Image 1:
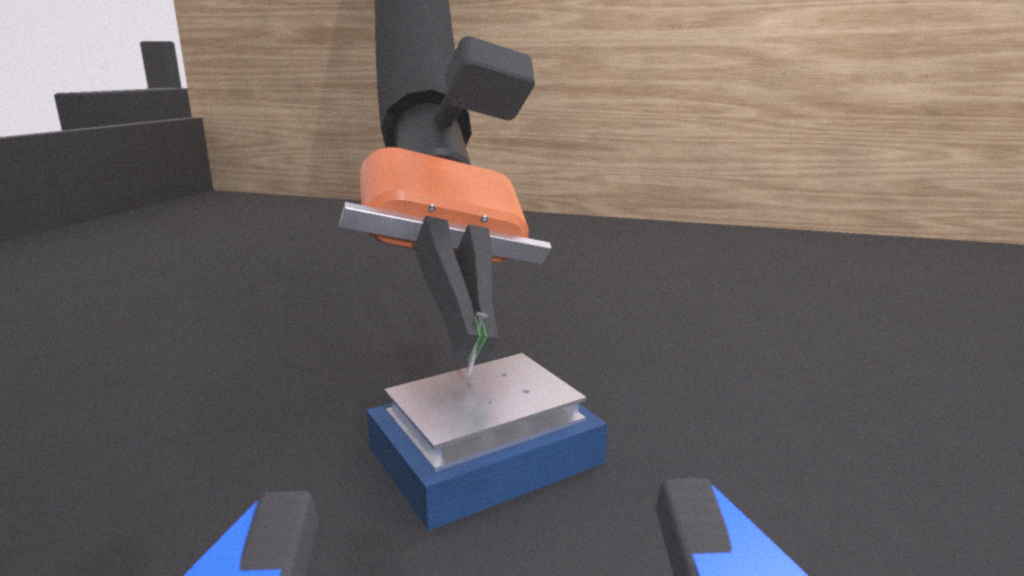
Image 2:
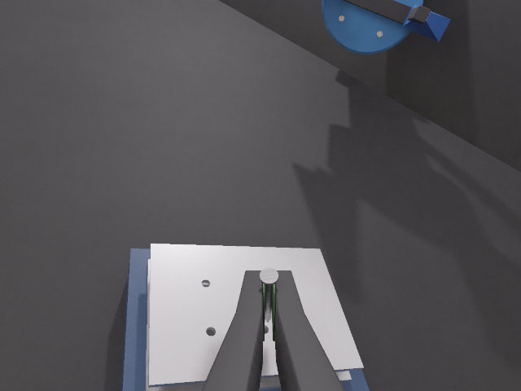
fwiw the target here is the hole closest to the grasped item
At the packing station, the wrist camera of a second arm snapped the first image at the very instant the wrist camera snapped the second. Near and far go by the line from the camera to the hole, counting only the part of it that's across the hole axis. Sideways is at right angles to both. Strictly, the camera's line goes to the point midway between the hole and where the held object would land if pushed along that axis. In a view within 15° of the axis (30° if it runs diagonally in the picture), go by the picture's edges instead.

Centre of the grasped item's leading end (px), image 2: (267, 322)
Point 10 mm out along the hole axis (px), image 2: (271, 316)
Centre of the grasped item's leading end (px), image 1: (467, 376)
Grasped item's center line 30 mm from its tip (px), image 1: (480, 321)
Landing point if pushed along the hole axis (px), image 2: (264, 328)
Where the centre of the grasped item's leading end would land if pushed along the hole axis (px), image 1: (468, 385)
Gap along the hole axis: 4.9 mm
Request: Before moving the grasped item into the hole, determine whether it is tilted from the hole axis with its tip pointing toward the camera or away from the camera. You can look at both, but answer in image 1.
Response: Toward
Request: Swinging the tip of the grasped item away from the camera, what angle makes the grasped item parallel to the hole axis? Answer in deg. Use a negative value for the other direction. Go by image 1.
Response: 9
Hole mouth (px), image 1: (467, 384)
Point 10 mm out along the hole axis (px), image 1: (467, 367)
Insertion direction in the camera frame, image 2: [-0.27, 0.72, 0.64]
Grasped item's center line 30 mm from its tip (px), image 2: (268, 281)
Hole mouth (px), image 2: (264, 329)
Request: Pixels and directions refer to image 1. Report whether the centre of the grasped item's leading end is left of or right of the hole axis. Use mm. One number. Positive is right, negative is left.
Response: 0.1
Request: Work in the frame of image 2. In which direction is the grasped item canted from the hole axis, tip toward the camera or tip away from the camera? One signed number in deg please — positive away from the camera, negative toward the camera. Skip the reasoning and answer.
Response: 11
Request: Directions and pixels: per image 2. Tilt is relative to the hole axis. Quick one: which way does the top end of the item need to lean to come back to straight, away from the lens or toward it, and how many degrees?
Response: Away from the lens, 11°
